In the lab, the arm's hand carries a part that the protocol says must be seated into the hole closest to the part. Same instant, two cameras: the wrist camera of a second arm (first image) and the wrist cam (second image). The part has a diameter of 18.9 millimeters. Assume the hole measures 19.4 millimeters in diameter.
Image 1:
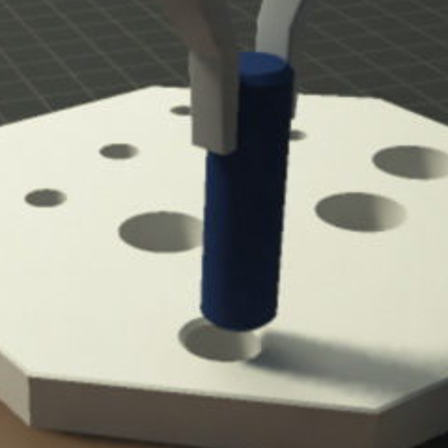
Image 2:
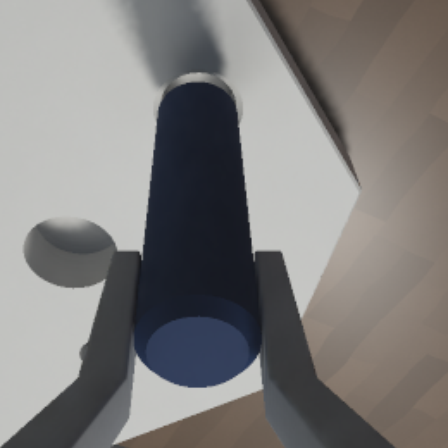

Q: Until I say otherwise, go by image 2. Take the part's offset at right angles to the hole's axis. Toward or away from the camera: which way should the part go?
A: Away from the camera
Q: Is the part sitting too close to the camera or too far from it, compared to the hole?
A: Too close
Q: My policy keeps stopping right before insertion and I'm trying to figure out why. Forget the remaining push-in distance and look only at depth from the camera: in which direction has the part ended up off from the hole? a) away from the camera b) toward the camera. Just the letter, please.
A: b
